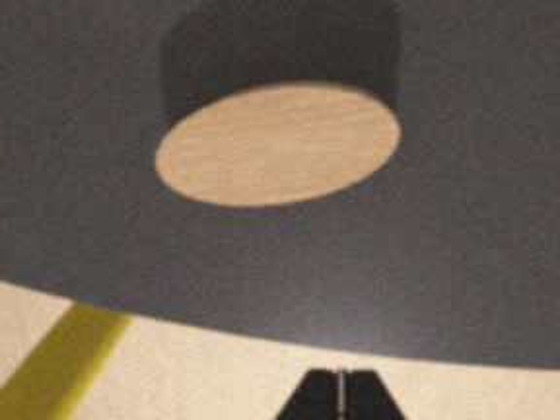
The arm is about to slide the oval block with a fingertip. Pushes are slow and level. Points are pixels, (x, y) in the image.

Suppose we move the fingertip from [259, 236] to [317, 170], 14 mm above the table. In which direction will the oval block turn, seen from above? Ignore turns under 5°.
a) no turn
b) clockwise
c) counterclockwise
c
